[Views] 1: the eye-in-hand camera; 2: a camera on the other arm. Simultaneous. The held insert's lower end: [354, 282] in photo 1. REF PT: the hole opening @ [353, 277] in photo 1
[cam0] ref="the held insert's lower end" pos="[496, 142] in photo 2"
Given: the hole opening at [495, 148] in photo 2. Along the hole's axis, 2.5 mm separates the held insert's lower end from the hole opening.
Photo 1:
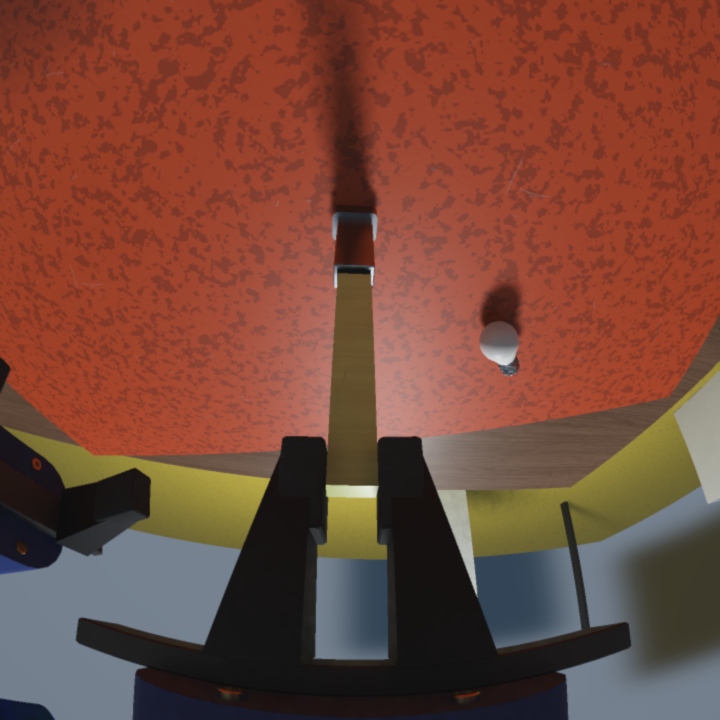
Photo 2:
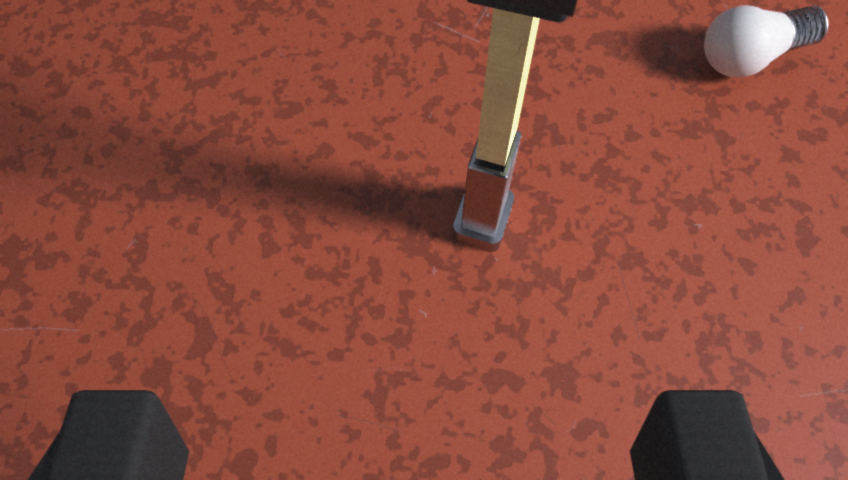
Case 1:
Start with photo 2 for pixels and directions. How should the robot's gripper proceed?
It's lined up and straight, so push it straight in.

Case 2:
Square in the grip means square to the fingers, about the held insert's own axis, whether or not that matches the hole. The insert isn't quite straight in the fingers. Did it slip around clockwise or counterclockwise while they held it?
It slipped around clockwise, 2.9 degrees.

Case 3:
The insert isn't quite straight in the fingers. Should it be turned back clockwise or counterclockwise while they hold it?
It should be turned back counterclockwise, 2.9 degrees.

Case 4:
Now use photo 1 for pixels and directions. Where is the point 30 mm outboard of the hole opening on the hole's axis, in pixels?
[352, 343]

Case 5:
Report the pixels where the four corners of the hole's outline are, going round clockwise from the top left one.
[337, 268], [371, 269], [369, 286], [336, 285]

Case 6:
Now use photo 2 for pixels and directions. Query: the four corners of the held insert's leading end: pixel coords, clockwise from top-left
[488, 120], [517, 128], [504, 166], [475, 157]

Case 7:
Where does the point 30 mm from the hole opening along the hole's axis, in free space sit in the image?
[508, 71]

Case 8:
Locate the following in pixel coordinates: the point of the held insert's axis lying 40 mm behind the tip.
[515, 29]

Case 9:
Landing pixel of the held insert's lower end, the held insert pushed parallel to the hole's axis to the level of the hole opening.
[495, 148]

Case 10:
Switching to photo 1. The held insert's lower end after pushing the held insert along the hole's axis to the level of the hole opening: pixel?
[354, 277]
